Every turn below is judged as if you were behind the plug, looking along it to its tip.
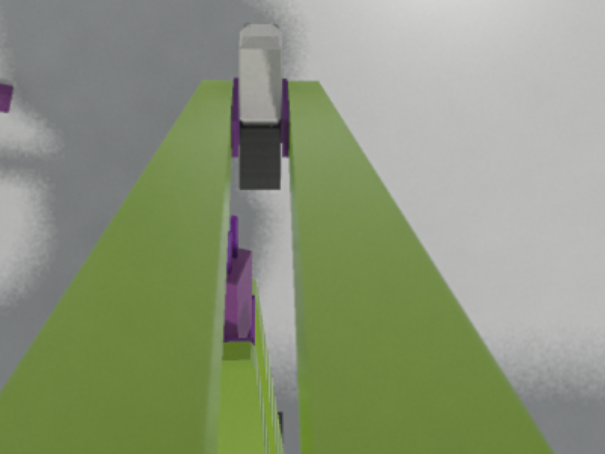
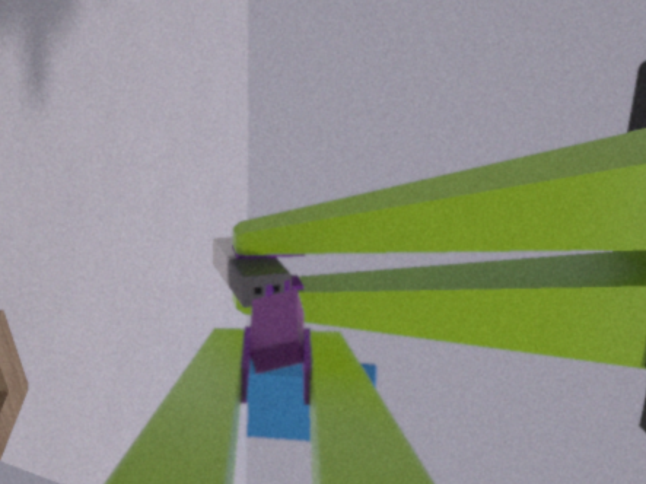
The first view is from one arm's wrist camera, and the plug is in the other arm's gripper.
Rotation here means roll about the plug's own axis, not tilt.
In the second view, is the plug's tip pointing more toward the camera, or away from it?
Away
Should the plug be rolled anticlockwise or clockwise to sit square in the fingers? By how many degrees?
17° clockwise
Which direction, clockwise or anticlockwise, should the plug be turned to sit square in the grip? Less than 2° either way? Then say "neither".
Clockwise
